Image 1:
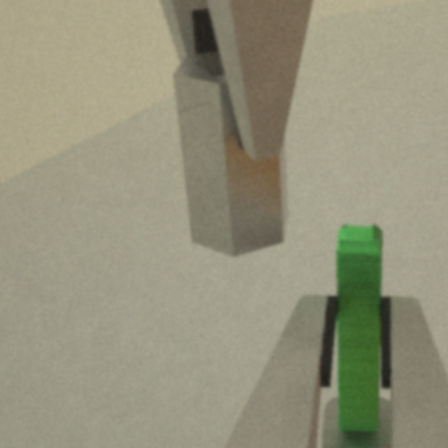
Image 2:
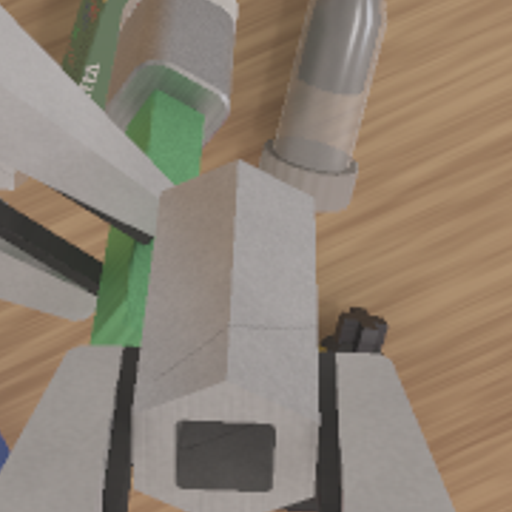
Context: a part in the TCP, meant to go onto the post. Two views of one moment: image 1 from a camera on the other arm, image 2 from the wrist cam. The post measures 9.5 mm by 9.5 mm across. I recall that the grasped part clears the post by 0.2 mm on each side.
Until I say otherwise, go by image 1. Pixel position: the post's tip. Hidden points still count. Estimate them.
[359, 232]
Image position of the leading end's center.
[242, 229]
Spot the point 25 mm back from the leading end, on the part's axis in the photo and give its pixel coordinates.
[233, 118]
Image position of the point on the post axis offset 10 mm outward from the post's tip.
[360, 190]
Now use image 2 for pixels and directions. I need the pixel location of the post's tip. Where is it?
[136, 348]
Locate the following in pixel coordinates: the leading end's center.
[236, 227]
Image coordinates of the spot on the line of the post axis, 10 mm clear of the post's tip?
[128, 406]
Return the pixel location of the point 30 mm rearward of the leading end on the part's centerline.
[226, 414]
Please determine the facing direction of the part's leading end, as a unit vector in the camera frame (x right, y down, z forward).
[0.04, -0.55, 0.84]
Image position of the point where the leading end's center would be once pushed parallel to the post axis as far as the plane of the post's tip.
[236, 225]
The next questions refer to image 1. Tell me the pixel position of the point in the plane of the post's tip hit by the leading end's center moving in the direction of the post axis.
[242, 231]
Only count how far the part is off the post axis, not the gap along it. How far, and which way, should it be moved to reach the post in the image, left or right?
24.3 mm right
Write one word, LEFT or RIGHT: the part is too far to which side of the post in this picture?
LEFT
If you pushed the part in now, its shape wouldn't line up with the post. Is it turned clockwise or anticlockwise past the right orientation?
It's turned anticlockwise past it.
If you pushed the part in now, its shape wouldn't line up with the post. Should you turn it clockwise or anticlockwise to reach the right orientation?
Turn it clockwise.
